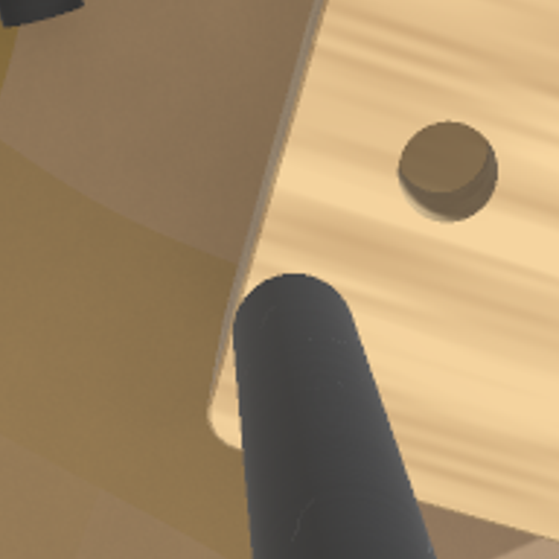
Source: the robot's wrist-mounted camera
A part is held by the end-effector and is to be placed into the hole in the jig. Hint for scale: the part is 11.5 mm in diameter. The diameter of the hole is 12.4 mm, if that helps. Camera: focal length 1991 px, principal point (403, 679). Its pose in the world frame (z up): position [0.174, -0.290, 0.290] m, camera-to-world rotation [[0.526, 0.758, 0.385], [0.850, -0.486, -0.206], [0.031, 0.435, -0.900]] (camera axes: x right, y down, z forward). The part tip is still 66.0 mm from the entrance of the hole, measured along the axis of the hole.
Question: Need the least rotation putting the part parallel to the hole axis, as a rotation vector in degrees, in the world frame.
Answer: [5, 1, 0]
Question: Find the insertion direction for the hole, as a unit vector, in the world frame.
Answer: [0.00, 0.00, -1.00]
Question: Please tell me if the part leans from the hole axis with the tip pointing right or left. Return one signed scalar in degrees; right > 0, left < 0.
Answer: -4
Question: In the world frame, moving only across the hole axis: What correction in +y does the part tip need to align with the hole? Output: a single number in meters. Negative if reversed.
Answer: 0.016
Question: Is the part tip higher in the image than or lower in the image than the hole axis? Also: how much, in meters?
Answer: 0.001 m lower
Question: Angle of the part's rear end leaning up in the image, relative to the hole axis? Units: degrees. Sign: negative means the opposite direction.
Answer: 3
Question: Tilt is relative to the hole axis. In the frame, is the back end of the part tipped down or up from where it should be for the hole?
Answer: up
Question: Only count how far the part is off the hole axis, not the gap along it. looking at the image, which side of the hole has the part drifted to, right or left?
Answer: left
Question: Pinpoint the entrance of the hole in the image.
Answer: (447, 172)
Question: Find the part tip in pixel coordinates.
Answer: (293, 334)
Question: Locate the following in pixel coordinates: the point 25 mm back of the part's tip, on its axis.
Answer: (308, 403)
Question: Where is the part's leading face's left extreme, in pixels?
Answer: (232, 336)
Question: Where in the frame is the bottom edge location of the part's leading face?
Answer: (295, 394)
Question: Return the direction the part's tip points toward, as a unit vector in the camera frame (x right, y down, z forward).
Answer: [-0.10, -0.38, 0.92]
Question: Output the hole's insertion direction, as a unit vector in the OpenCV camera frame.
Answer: [-0.03, -0.44, 0.90]
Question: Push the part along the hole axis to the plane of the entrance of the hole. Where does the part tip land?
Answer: (303, 185)
